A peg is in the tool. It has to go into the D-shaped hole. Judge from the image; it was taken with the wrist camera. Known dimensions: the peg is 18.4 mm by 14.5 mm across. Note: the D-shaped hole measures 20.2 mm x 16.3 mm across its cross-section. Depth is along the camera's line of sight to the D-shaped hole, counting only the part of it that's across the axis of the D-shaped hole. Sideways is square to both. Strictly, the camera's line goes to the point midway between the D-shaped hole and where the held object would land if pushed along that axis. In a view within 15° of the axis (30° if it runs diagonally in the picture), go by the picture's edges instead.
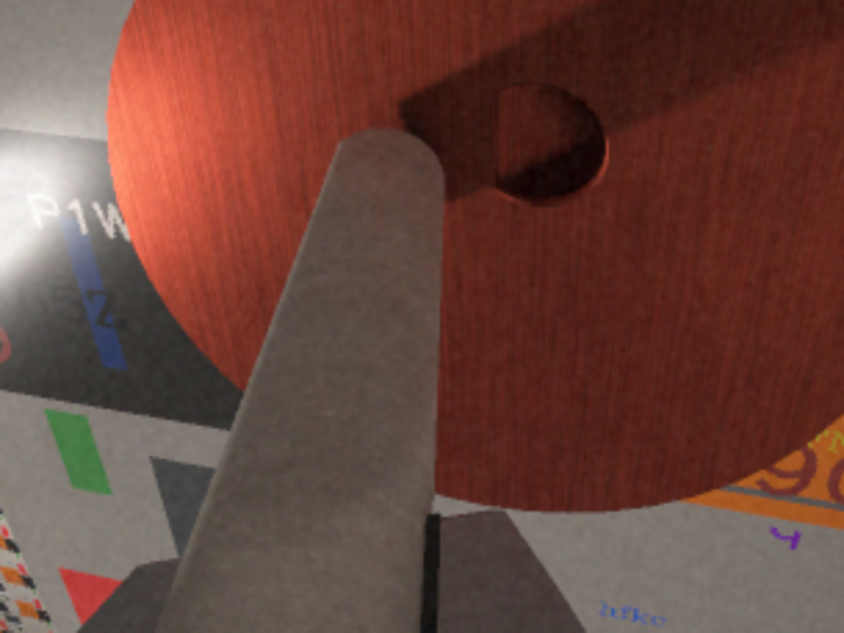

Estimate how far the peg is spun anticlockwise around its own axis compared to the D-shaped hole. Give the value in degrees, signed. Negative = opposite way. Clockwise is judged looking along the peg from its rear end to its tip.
7

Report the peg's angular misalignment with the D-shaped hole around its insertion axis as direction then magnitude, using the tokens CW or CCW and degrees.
CCW 7

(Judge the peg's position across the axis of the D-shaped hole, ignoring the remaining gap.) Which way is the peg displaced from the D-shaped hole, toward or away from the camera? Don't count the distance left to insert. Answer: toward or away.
away
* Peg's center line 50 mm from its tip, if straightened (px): (172,535)
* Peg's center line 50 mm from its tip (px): (315,507)
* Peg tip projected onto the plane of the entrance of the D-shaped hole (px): (390,171)

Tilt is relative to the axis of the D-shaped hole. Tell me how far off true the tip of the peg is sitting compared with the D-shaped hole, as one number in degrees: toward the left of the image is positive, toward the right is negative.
11°

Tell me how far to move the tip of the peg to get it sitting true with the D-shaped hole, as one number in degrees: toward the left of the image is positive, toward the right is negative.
-11°

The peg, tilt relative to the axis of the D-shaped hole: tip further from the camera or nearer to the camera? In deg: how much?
Further, 10 degrees

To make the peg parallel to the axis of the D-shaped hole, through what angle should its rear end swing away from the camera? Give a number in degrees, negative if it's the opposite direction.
10
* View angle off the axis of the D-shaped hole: 32 degrees
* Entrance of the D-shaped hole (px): (536,147)
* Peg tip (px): (382,183)
